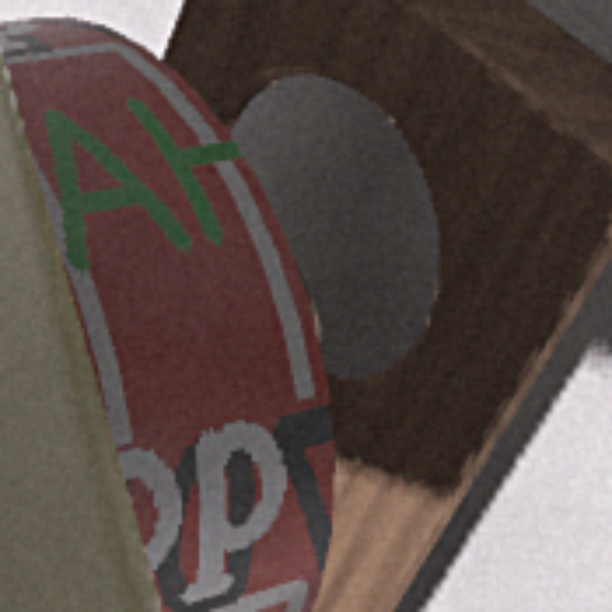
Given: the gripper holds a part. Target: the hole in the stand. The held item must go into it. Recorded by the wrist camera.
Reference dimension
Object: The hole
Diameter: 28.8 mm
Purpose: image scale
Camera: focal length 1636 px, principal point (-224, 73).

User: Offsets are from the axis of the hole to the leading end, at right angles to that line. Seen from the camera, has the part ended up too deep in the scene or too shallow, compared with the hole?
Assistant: Too shallow

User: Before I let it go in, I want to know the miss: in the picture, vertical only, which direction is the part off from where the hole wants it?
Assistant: Down

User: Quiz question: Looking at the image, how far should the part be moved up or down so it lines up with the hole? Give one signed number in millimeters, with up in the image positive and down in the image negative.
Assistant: +7.1 mm

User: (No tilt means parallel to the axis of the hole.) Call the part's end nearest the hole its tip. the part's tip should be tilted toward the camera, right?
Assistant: no

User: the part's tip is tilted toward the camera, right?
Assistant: yes
